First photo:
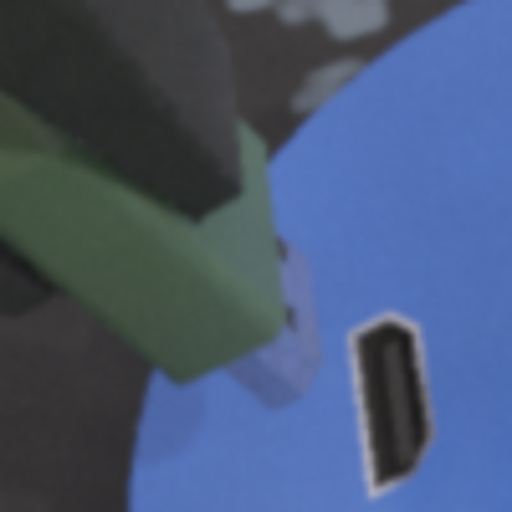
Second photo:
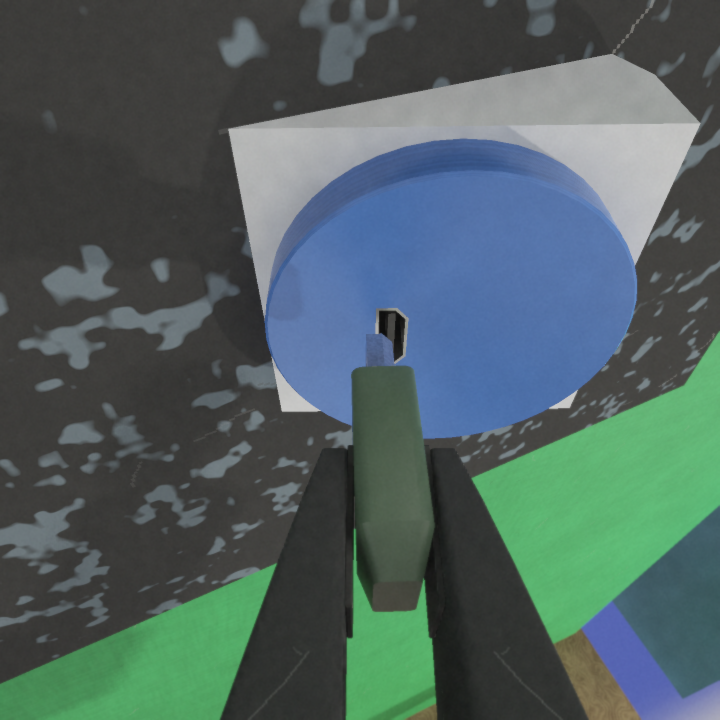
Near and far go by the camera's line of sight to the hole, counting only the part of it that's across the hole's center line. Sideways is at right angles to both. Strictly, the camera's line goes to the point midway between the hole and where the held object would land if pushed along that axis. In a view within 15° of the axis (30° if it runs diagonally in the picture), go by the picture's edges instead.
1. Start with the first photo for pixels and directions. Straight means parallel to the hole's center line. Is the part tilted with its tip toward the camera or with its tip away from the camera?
It's tilted 2° with its tip away from the camera.
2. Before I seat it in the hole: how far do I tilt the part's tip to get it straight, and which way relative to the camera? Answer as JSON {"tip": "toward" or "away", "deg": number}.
{"tip": "toward", "deg": 2}
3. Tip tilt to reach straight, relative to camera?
2° toward the camera.
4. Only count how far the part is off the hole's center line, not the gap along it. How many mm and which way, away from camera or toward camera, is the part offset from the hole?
4.1 mm away from the camera.
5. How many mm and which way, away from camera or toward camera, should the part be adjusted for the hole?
4.1 mm toward the camera.
